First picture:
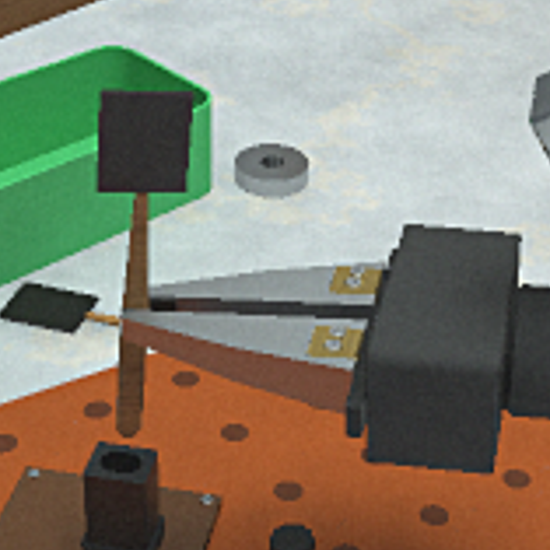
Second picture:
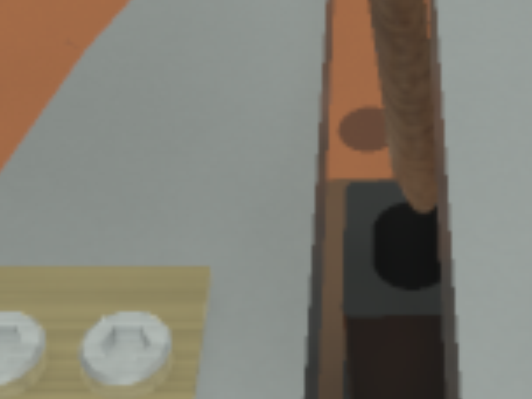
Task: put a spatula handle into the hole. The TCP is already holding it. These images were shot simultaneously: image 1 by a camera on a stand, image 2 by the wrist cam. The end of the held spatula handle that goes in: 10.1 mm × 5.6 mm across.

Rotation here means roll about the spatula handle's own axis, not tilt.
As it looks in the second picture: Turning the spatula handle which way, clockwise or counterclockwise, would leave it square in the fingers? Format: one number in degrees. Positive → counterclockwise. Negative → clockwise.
-22

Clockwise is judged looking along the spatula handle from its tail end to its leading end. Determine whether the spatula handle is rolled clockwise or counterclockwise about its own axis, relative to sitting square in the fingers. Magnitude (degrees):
counterclockwise, 22°

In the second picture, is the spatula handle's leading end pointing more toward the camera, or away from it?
away

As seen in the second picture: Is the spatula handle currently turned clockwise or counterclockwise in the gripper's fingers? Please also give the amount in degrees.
counterclockwise, 22°

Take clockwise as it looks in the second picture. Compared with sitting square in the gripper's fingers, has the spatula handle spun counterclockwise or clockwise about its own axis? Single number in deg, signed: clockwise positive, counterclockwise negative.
-22
